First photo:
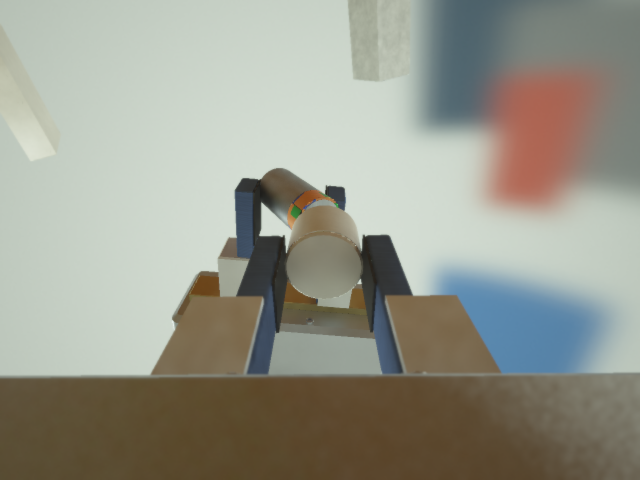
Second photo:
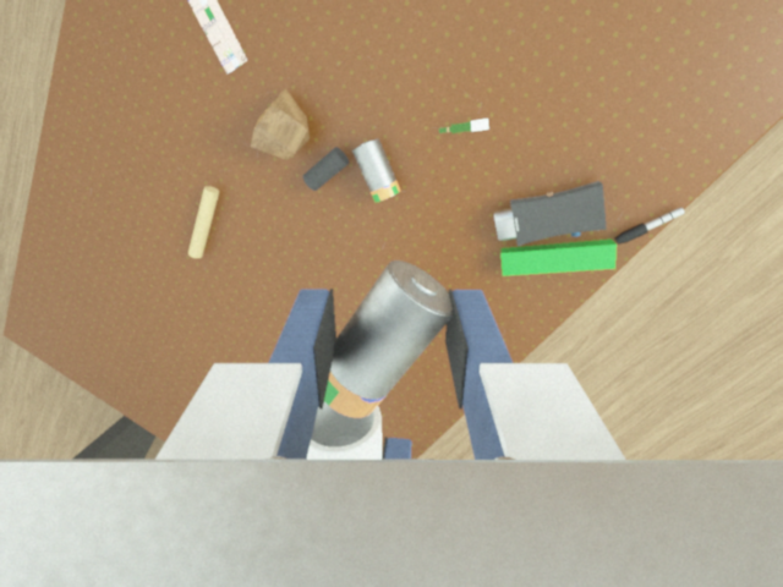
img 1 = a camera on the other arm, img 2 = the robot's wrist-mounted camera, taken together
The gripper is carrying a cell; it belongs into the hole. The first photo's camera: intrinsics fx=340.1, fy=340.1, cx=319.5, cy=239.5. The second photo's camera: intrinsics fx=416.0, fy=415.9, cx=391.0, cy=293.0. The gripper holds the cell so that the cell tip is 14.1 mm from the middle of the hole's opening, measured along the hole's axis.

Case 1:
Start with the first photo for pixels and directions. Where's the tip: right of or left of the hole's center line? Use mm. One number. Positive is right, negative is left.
-2.9
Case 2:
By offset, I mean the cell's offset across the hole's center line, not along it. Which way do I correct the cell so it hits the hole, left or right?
right
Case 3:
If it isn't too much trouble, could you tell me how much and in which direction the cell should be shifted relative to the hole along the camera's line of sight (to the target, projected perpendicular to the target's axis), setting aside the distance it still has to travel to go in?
1.2 mm away from the camera
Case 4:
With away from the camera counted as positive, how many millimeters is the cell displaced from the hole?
-1.2 mm
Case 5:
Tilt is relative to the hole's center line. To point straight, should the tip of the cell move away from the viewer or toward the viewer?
toward
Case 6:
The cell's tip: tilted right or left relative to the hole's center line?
right
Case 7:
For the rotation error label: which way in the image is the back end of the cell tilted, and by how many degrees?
Left, 33°
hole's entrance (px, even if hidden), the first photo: (324, 236)
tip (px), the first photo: (319, 221)
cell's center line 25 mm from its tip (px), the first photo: (296, 203)
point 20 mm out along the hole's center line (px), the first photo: (325, 218)
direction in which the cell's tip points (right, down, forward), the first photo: [0.52, 0.45, -0.73]
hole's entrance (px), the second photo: (339, 418)
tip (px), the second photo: (344, 388)
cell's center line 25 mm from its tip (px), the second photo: (381, 340)
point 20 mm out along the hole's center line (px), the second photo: (335, 377)
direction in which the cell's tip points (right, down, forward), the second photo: [-0.54, 0.73, 0.41]
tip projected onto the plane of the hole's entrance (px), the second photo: (347, 415)
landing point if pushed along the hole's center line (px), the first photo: (318, 233)
